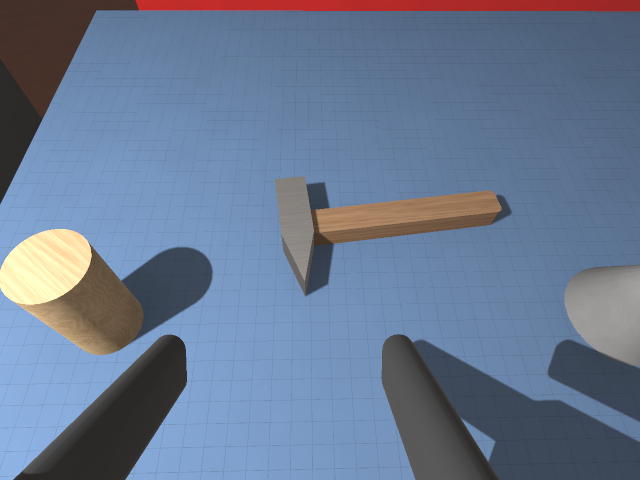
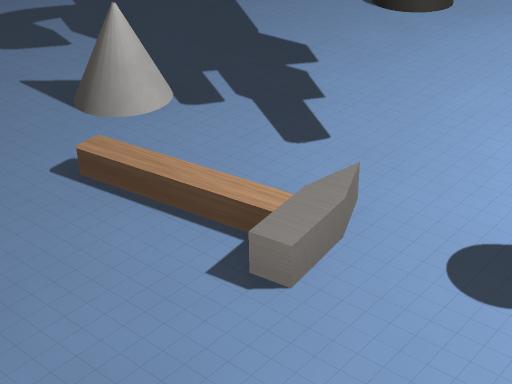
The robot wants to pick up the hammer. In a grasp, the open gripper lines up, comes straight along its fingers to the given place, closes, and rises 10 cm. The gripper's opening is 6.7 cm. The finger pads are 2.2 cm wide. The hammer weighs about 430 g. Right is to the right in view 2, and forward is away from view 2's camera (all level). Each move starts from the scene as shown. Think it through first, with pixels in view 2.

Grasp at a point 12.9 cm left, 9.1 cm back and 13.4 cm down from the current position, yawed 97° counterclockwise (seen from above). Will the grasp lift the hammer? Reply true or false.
Open fingertips: [217, 224] and [285, 175]
Their height above the table: 1.4 cm
Way in: clear.
The fingers overlap it by 1.5 cm from their tips.
Width at the pads: 2.2 cm
Once gripped, the pads press on it head-on.
Weight: about 430 g
Center of mass: [295, 220]
The pads can hold that.
Answer: true

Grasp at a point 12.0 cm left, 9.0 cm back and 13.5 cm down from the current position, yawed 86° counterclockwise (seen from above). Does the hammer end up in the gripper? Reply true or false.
Open fingertips: [225, 221] and [308, 180]
Their height above the table: 1.3 cm
Way in: clear.
The fingers overlap it by 1.7 cm from their tips.
Width at the pads: 2.3 cm
Once gripped, the pads press on it head-on.
Weight: about 430 g
Center of mass: [295, 220]
The pads can hold that.
Answer: true
